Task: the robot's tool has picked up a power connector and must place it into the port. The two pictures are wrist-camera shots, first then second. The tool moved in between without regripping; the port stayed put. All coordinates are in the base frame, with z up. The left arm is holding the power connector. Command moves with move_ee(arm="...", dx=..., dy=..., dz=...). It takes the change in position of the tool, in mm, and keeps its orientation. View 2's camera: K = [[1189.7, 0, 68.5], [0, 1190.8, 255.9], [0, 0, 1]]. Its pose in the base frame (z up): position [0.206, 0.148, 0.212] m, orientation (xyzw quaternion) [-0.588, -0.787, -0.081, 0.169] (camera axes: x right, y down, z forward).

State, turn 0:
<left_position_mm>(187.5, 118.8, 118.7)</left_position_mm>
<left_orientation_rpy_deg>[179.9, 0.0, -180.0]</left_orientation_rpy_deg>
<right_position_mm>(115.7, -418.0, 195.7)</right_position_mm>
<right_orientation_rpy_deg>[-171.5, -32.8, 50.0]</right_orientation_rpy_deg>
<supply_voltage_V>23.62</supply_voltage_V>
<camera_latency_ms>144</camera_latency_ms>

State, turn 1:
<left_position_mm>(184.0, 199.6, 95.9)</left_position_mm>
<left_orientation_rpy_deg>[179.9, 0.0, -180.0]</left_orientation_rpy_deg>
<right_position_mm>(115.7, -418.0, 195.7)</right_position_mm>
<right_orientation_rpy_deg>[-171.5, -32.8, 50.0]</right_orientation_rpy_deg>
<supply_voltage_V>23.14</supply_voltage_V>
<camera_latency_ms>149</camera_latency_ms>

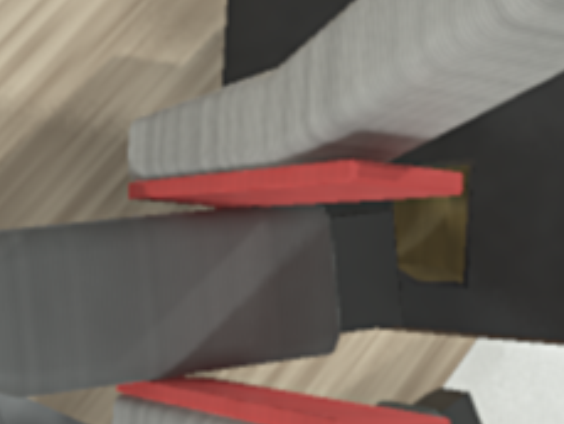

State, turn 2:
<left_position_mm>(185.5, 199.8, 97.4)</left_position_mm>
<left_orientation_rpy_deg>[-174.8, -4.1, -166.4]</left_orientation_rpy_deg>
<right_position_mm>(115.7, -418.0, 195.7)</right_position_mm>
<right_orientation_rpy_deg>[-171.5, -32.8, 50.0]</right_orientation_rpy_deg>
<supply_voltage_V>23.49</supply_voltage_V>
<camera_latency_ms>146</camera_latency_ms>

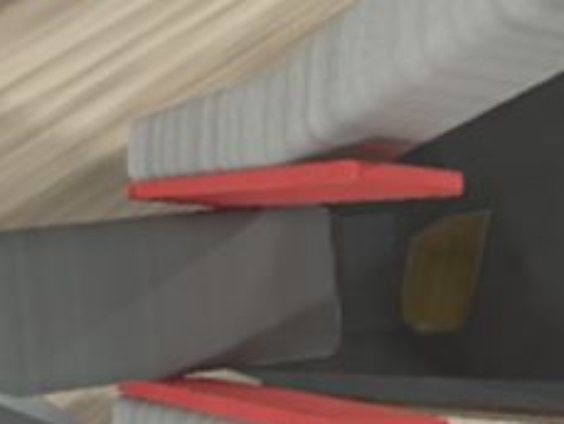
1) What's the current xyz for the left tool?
(185.5, 199.8, 97.4)
